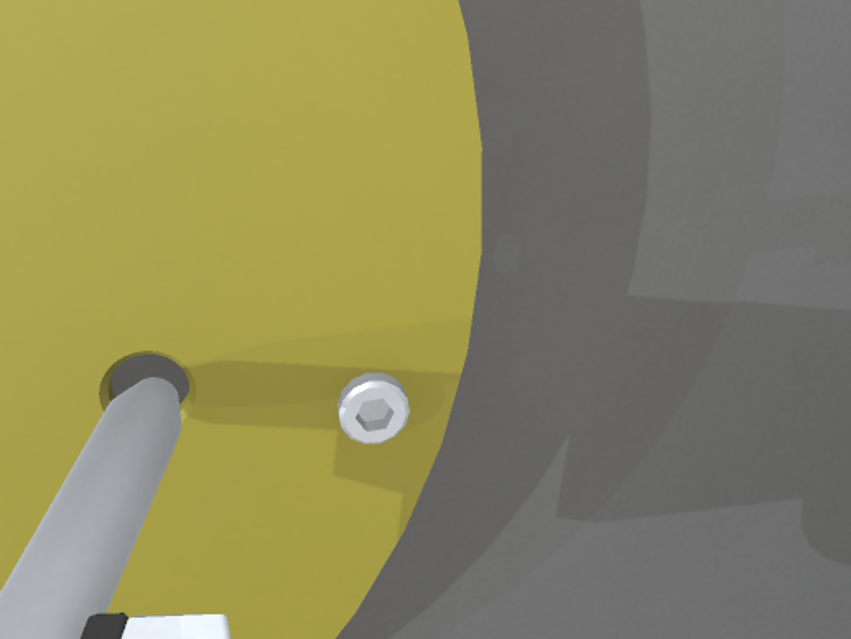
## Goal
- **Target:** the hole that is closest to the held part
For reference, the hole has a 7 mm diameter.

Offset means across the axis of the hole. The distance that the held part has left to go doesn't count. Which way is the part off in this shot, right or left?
It's off to the right.
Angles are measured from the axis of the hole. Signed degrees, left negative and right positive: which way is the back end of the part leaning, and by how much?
-7°
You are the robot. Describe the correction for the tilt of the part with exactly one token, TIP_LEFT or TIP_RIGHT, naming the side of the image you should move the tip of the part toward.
TIP_LEFT
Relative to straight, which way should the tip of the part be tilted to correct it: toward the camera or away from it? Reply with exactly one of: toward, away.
away
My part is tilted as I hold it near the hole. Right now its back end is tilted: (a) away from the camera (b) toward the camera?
a
